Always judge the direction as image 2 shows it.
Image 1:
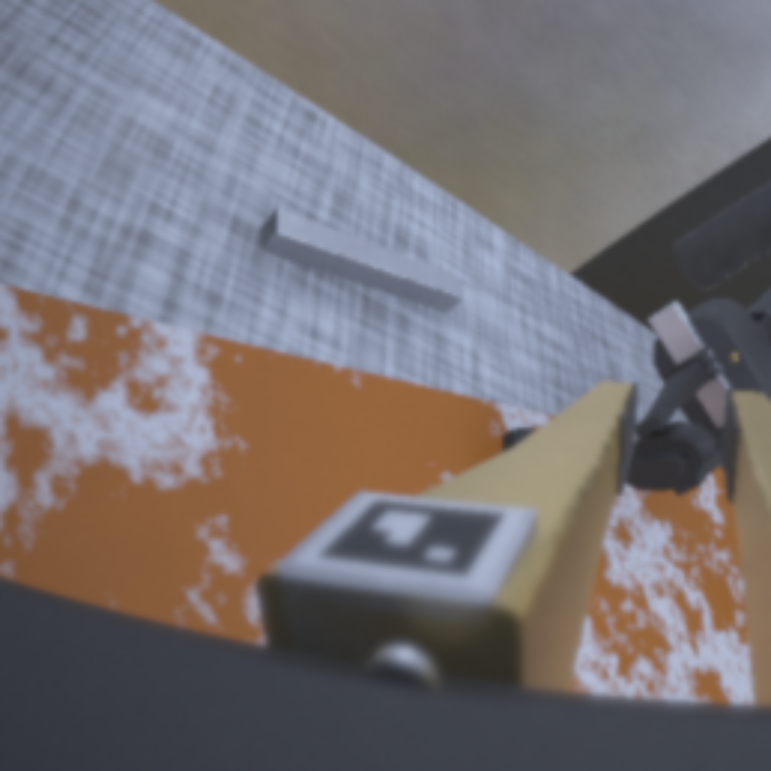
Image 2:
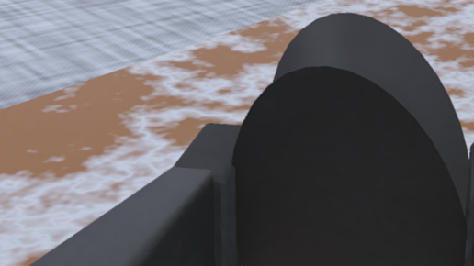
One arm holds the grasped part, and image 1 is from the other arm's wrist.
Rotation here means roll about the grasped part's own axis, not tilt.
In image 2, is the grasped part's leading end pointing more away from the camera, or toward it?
Away
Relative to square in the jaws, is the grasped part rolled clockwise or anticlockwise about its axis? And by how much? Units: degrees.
Anticlockwise, 15 degrees
